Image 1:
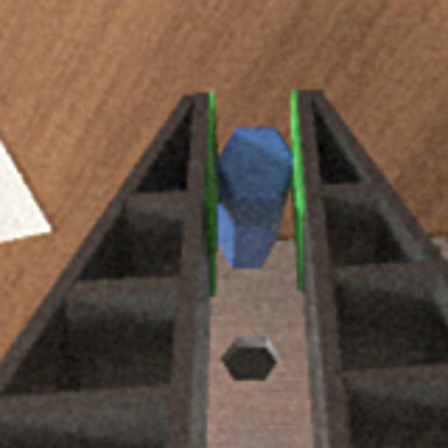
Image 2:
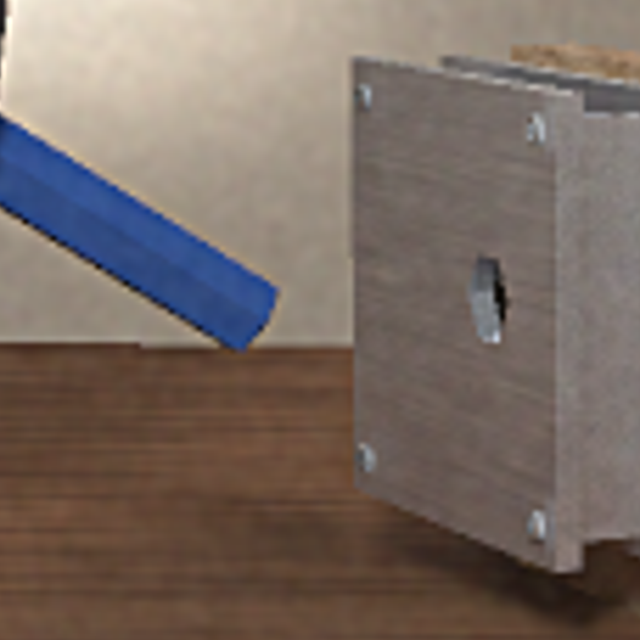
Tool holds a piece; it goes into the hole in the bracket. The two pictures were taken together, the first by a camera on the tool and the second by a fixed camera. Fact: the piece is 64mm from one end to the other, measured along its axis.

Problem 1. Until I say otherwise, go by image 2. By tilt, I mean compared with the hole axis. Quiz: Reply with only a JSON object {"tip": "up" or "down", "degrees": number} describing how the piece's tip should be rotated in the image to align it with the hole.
{"tip": "up", "degrees": 34}

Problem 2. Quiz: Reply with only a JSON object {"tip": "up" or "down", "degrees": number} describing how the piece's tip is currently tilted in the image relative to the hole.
{"tip": "down", "degrees": 34}

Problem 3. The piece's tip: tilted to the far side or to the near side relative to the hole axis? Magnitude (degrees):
1° to the far side

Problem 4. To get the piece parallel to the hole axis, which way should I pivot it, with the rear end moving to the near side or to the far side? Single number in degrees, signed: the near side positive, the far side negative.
-1

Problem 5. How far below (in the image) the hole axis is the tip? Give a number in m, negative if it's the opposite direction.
0.001

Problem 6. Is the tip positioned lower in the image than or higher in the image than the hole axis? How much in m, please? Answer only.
0.001 m lower

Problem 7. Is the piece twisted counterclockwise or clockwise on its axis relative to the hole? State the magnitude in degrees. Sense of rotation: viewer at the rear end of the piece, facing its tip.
3° counterclockwise

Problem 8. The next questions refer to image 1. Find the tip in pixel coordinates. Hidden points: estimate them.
[247, 244]

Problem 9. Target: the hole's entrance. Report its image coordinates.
[250, 358]

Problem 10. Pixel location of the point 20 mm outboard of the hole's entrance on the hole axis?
[248, 296]

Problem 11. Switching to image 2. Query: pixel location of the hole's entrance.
[487, 298]

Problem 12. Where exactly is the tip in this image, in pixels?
[255, 320]

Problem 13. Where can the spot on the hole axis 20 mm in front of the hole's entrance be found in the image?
[354, 306]

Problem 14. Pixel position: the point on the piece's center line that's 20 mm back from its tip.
[133, 244]

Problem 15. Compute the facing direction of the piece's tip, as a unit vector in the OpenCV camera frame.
[0.75, 0.50, 0.44]

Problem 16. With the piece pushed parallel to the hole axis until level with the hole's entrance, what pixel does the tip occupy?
[488, 305]

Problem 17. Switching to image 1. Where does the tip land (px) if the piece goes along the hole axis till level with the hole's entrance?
[250, 354]
